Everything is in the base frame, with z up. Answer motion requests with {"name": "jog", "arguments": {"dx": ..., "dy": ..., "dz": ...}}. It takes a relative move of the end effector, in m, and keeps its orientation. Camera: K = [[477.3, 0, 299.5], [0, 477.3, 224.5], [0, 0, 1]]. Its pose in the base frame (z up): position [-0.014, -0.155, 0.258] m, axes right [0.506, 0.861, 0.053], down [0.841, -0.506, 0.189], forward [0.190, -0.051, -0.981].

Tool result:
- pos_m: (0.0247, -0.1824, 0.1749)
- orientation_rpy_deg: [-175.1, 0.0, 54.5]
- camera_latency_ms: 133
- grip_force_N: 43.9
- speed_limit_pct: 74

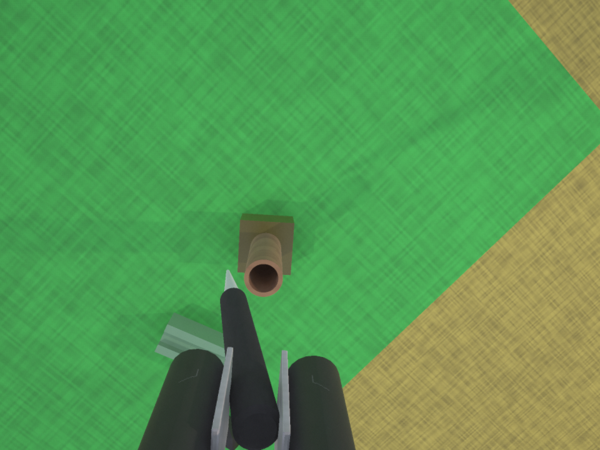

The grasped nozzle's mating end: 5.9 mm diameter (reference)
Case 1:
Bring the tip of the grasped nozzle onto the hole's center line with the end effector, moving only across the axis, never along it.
{"name": "jog", "arguments": {"dx": 0.0115, "dy": 0.0089, "dz": 0.0000}}
